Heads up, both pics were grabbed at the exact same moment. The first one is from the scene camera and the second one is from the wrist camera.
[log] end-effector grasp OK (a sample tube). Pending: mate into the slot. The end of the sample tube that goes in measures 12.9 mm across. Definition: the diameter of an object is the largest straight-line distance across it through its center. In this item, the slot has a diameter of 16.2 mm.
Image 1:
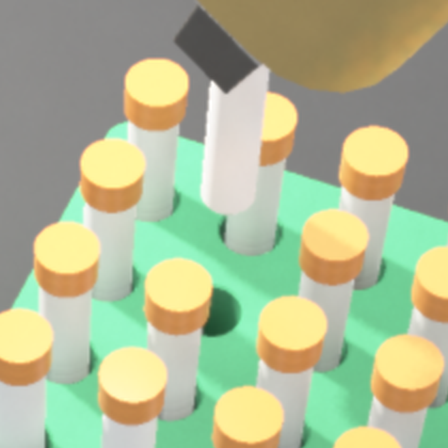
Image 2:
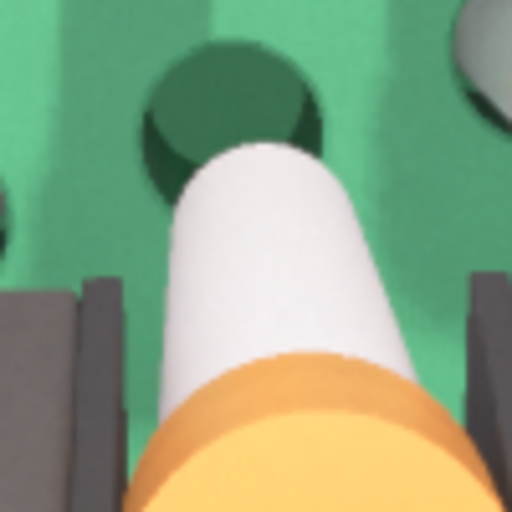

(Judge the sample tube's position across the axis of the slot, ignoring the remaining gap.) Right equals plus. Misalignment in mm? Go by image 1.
1.1 mm
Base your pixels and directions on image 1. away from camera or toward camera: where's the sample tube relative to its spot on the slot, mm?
away from camera, 1.0 mm
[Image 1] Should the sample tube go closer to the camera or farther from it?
Closer
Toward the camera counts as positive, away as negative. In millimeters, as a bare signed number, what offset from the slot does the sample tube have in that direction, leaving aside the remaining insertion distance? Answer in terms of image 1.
-1.0
